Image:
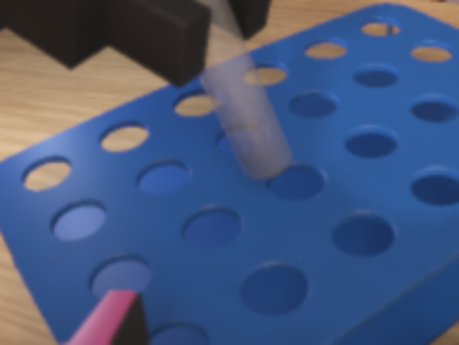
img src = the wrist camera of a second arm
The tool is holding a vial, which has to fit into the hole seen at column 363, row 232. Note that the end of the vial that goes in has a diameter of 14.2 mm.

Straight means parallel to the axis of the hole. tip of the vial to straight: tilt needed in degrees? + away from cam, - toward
+4.0°
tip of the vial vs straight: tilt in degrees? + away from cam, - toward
-4.0°
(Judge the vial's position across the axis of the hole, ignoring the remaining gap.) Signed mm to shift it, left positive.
-25 mm
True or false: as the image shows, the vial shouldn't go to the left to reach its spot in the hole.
True
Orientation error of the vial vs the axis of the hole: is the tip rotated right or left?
Right
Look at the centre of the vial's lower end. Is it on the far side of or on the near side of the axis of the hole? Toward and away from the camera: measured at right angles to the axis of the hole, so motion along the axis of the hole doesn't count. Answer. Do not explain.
Far side
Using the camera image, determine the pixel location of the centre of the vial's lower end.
(269, 165)
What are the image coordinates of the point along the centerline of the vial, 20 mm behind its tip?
(243, 107)
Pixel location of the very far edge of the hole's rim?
(360, 211)
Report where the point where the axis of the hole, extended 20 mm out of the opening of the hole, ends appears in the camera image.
(363, 175)
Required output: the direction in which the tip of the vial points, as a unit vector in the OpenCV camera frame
[0.28, 0.76, 0.58]
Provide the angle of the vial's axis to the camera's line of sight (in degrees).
59.0
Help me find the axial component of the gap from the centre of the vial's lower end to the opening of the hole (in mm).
11
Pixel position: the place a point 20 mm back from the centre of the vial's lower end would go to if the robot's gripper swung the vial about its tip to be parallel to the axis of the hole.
(263, 106)
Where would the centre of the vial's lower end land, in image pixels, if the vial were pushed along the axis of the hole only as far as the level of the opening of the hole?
(272, 195)
